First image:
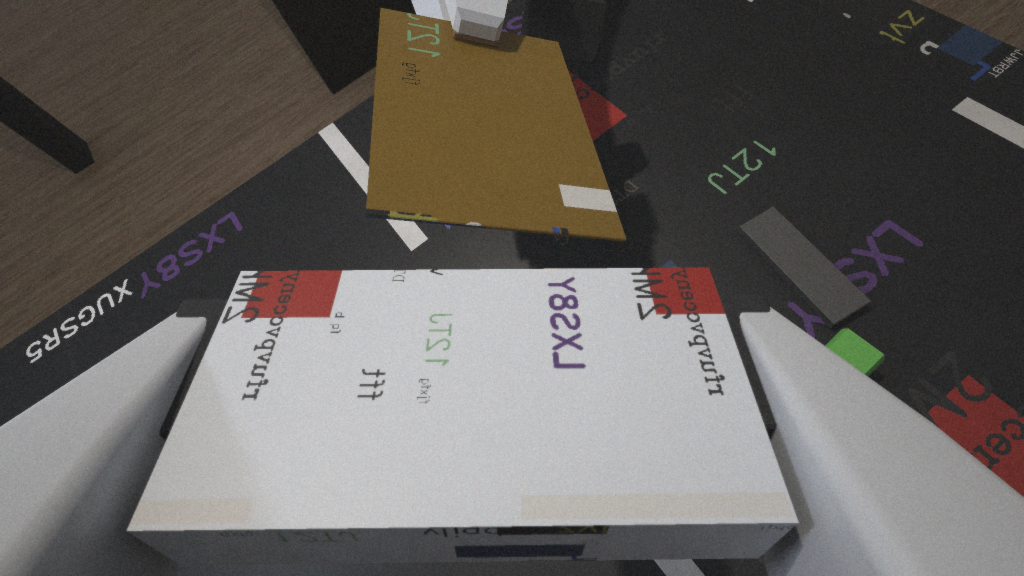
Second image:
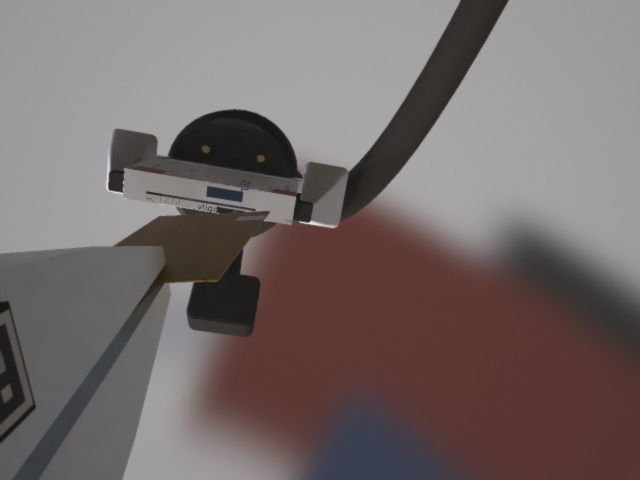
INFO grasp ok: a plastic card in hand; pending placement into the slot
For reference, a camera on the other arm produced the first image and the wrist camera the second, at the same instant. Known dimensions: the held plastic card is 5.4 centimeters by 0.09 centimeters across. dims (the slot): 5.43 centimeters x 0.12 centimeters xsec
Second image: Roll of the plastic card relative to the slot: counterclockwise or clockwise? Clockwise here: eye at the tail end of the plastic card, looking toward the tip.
counterclockwise
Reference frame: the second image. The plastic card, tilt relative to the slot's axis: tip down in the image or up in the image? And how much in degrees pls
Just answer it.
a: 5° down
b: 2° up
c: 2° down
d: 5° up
b
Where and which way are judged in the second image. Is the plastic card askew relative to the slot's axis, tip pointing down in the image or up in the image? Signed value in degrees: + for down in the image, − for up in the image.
-2
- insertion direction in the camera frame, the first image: [0.01, 0.75, -0.67]
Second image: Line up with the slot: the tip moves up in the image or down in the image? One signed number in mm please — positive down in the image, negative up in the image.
-3.6
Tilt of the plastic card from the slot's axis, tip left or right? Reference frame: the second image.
right
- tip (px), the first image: (504, 229)
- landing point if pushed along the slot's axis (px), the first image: (504, 278)
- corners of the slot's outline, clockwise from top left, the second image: (148, 191), (253, 208), (253, 210), (148, 193)
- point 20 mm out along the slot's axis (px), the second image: (192, 209)
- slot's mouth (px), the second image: (201, 201)
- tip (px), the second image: (214, 214)
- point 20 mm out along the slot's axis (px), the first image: (461, 216)
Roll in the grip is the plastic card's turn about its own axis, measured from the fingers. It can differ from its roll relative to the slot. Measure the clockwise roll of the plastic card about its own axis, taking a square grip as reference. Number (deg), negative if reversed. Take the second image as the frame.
1
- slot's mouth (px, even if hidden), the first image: (456, 286)
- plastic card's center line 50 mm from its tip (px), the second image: (176, 247)
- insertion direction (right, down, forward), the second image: [-0.04, -0.26, 0.96]
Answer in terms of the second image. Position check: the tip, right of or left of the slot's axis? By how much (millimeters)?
right, 8.5 mm
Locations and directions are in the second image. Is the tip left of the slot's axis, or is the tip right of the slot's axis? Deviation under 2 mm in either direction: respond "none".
right
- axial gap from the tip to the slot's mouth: 13.5 mm
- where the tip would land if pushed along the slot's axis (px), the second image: (219, 208)
